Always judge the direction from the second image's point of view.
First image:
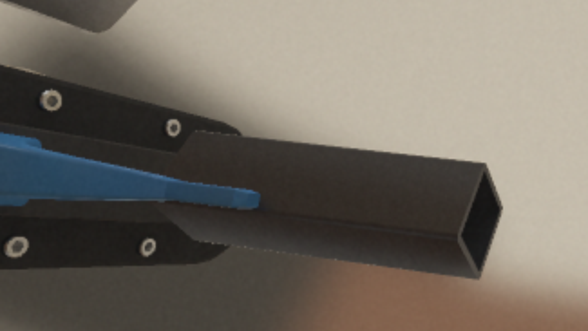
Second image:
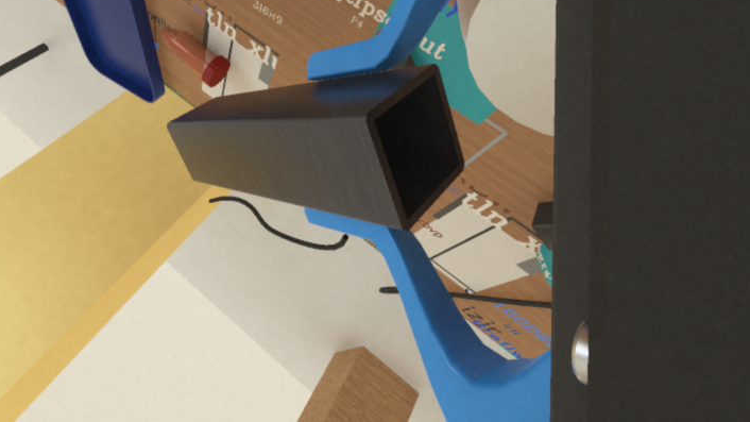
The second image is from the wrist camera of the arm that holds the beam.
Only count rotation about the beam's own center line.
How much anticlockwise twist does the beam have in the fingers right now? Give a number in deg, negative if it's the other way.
+29
